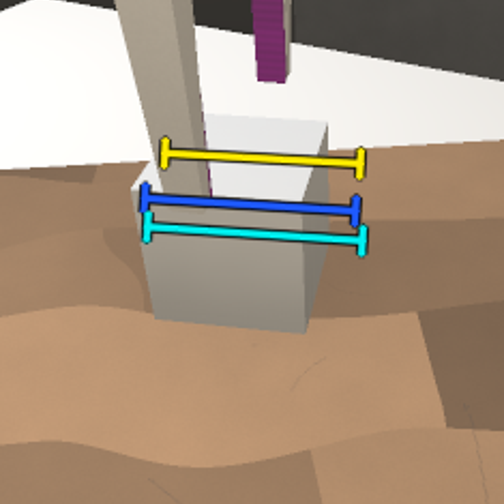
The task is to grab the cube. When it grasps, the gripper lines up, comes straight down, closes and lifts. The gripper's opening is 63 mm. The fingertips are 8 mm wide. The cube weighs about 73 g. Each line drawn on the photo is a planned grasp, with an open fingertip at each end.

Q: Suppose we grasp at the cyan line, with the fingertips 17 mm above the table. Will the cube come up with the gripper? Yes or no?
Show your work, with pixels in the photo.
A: Open fingertips: (147, 226) and (362, 240)
Way in: clear.
The fingers overlap it by 26 mm from their tips.
Width at the pads: 43 mm
Once gripped, the pads press on it head-on.
Weight: about 73 g
Center of mass: (242, 219), 1 mm horizontally from the middle of where it's gripped
The pads can hold that.
Answer: Yes
